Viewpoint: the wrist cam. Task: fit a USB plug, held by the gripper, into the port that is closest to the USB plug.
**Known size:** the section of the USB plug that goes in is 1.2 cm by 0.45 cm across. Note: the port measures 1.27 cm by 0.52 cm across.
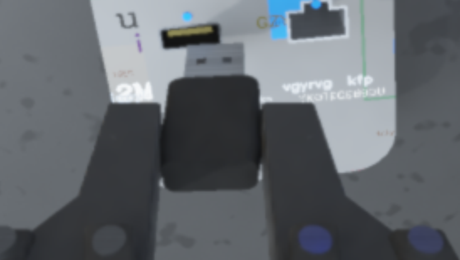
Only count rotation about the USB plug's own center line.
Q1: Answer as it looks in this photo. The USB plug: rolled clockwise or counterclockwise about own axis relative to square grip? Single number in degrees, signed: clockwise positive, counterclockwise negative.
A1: -5
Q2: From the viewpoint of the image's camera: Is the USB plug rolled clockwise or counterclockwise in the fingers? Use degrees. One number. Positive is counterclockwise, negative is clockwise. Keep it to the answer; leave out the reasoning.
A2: +5
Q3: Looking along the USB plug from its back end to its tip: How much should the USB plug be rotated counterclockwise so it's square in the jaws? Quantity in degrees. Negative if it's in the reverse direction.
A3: -5
